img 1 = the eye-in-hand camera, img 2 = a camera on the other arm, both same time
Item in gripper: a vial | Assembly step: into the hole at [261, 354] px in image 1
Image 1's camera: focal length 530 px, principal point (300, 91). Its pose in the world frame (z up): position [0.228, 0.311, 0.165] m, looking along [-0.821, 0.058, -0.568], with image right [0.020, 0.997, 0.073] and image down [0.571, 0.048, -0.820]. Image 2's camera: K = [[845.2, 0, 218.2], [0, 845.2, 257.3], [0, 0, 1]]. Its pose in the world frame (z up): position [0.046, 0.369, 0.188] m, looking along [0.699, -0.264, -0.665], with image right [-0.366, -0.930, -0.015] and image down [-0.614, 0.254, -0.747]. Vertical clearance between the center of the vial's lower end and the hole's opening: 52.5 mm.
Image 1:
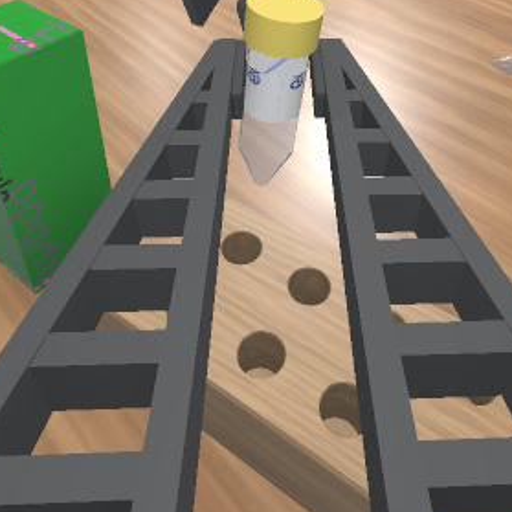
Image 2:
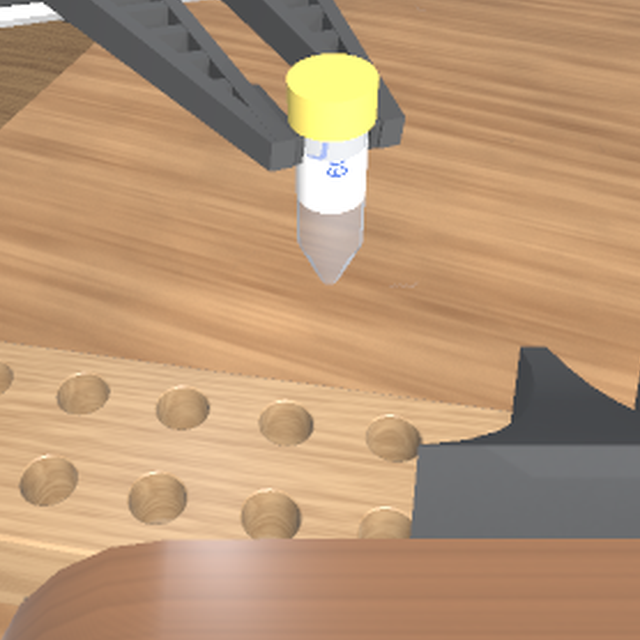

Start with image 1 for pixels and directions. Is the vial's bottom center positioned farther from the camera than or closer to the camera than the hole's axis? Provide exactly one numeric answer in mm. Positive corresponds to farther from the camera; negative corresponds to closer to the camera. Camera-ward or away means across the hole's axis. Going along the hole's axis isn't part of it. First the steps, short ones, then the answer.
Image 1: bottom at (260, 181), hole at (261, 354)
Image 2: bottom at (329, 279), hole at (286, 422)
Let g be the gap along the axis, d the offset away from image 1's camera, and s the offset to the right in image 1
s ≈ -2.1 mm
In image 1 it looks 33.5 mm out along the axis: 0.48 g + 0.88 d + 0.01 s = 33.5
In image 2 it looks 26.2 mm out along the axis: 0.61 g - 0.7 d - 0.37 s = 26.2
Solving: g = 52.5 mm, d = 9.4 mm
Answer: 9.4
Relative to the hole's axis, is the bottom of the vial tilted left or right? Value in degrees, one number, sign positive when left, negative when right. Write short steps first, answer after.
Bottom at (260, 181)
30 mm back along its center line: (277, 64)
If it were straight, that would be at (265, 64)
The difference has a component of 11.5 px right
At about 5.41 px/mm, that's 11.5 / 5.41 = 2.1 mm
Its upper end leans asin(2.1 / 30) = 4° that way, so its bottom points left
Answer: 4
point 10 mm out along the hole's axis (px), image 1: (262, 332)
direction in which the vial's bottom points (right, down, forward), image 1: [-0.14, 0.82, 0.56]
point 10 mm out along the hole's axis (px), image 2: (287, 394)
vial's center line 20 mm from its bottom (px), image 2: (330, 194)
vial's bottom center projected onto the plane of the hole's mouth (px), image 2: (312, 450)
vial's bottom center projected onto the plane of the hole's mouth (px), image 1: (255, 320)
